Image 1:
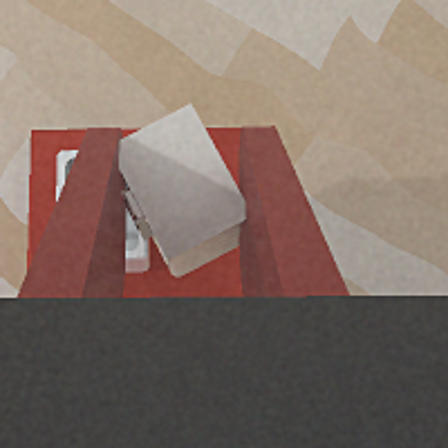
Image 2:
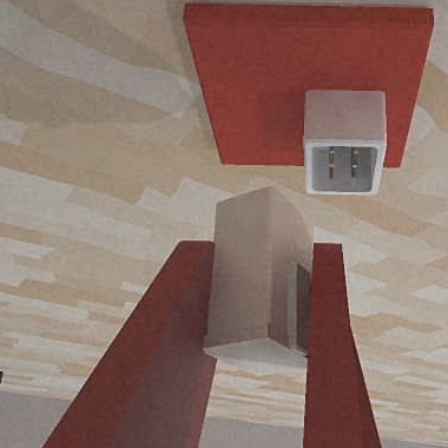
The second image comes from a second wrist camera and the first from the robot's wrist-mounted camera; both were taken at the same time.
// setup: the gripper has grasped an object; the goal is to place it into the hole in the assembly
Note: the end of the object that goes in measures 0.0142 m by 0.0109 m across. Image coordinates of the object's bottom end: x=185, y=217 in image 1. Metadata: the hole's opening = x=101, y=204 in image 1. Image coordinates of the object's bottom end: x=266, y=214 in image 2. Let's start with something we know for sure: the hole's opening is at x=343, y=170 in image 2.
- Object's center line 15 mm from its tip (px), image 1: x=182, y=196
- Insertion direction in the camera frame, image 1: [0.02, 0.27, 0.96]
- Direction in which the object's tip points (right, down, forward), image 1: [0.05, 0.23, 0.97]
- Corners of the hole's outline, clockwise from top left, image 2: x=311, y=145, x=378, y=147, x=371, y=192, x=312, y=191
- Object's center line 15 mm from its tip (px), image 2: x=264, y=298
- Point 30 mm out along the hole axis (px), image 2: x=342, y=329
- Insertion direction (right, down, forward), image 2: [0.02, -0.92, 0.40]
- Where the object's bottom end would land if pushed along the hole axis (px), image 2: x=270, y=153
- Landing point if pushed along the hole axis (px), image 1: x=185, y=234
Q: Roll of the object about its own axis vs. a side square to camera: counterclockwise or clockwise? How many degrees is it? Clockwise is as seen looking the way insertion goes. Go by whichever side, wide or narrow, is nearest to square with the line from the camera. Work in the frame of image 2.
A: Counterclockwise, 33°
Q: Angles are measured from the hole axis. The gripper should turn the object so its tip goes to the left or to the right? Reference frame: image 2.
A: So the tip goes to the right.
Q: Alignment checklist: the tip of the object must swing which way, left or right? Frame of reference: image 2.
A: right
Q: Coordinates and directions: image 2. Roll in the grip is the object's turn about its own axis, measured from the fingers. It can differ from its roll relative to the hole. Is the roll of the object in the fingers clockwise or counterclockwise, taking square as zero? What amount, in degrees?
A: Counterclockwise, 27°
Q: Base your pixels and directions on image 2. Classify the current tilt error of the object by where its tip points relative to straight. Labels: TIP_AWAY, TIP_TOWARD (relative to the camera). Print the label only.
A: TIP_AWAY
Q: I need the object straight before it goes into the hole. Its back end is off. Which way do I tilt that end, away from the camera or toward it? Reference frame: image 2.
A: Away from the camera.
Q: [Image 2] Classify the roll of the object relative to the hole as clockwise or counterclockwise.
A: Counterclockwise
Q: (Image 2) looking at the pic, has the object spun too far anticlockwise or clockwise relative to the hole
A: anticlockwise
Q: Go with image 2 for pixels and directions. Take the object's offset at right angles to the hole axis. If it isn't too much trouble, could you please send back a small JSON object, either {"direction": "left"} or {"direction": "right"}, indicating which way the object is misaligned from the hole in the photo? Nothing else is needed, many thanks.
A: {"direction": "left"}
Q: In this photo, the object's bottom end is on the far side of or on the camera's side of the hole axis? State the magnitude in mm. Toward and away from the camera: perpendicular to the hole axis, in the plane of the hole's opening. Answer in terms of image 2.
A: Camera's side, 4.5 mm
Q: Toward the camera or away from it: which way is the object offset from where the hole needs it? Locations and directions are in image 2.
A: Toward
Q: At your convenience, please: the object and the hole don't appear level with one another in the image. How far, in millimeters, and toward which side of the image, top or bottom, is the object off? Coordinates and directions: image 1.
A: Toward the bottom, 4.8 mm
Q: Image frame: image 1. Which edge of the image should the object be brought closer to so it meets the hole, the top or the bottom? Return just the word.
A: top
